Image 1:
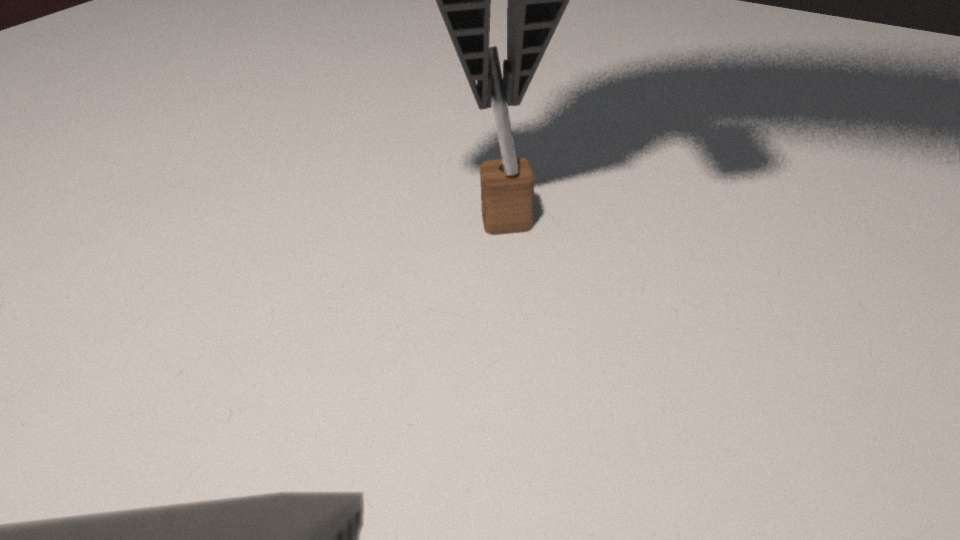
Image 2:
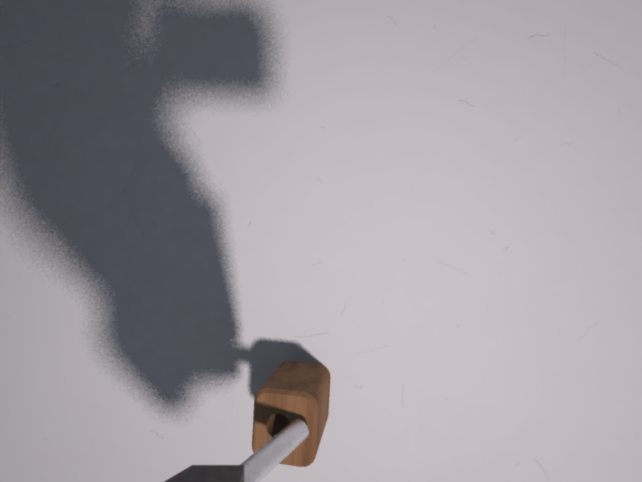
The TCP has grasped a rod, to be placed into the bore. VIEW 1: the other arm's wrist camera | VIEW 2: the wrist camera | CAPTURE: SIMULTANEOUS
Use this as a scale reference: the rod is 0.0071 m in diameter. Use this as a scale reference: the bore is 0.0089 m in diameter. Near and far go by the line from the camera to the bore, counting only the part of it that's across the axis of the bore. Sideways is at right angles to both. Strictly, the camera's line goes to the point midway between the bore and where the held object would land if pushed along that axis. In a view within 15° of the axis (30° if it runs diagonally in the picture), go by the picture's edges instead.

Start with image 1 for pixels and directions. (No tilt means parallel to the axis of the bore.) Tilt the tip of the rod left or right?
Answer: Left

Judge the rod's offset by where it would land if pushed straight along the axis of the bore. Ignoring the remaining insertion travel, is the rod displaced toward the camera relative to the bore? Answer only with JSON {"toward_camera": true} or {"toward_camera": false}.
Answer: {"toward_camera": true}

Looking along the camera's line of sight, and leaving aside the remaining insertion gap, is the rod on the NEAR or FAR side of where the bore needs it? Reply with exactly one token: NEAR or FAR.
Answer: NEAR

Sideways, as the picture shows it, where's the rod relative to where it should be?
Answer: Too far right

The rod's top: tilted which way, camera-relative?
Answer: Away from the camera.
